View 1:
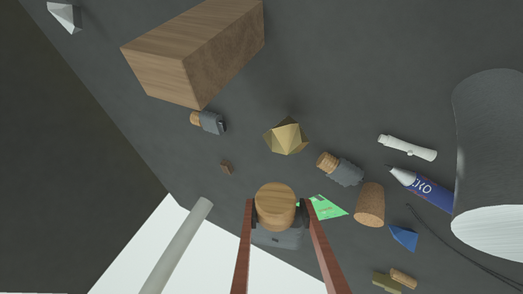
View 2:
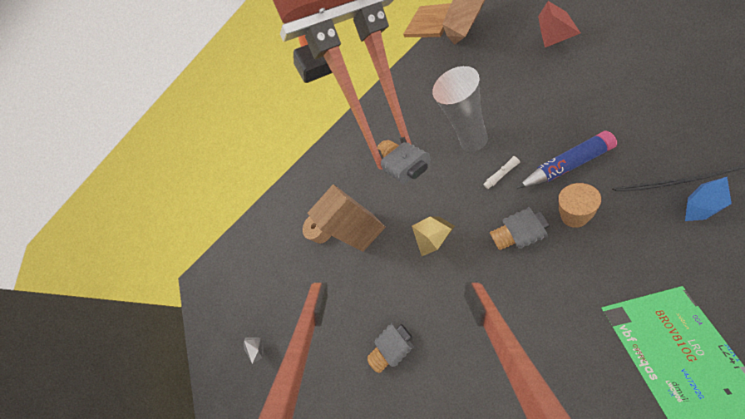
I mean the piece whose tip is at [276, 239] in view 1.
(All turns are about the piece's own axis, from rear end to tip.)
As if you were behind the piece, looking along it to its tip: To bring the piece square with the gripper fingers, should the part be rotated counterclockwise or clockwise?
Counterclockwise

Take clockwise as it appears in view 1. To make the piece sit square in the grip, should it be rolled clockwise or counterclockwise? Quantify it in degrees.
Counterclockwise, 10.5°

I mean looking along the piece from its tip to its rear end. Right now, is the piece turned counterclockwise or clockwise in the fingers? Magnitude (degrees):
Counterclockwise, 10.5°

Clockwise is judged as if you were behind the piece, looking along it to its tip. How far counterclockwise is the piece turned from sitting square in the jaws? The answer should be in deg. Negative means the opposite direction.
-10.5
